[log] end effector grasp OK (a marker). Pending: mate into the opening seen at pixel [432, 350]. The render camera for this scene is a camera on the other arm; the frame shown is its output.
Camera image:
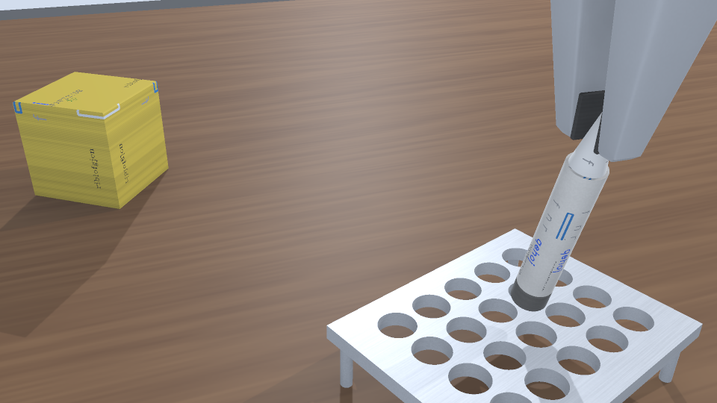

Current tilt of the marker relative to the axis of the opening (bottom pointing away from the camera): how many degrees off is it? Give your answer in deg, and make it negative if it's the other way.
12
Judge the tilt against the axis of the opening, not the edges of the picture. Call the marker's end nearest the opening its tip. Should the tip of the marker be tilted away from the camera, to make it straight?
No
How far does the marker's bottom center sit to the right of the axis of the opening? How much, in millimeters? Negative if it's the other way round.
32.7
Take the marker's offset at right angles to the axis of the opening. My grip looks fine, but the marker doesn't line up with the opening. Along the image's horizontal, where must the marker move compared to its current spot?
To the left of it.
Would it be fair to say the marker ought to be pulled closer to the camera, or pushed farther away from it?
pulled
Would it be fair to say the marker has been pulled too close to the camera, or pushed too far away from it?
pushed
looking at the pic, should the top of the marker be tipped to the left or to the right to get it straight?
left
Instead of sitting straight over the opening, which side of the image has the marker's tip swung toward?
Left
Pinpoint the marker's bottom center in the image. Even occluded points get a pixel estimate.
(528, 298)
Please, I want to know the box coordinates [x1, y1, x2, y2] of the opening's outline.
[411, 336, 453, 364]
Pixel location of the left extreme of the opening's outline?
(411, 346)
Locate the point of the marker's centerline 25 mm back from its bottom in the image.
(547, 254)
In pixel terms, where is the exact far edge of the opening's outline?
(434, 337)
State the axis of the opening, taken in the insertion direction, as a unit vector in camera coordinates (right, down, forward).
[-0.01, 0.87, 0.48]
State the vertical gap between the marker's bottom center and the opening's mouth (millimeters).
9.3
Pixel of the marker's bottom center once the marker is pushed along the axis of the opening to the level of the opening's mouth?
(524, 317)
